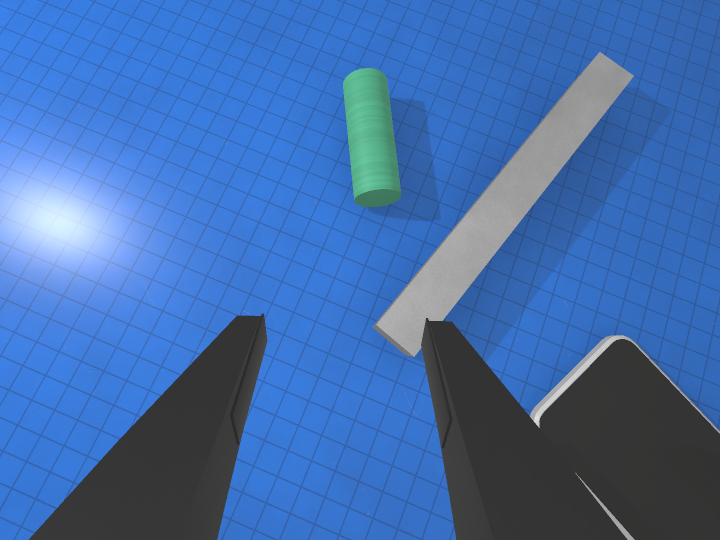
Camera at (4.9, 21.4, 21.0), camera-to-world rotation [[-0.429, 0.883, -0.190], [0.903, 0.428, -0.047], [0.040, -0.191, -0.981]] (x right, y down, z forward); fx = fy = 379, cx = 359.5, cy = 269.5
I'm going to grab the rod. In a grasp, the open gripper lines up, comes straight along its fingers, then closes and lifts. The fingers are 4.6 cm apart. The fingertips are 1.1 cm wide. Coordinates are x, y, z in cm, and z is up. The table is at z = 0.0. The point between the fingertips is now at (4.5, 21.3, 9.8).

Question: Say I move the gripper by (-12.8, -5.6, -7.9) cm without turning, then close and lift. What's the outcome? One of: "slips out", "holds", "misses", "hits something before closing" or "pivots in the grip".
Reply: holds

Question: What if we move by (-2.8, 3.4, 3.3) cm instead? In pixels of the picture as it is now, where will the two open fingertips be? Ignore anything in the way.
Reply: (440, 270) and (647, 277)

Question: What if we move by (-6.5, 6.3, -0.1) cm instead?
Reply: (540, 228) and (680, 233)
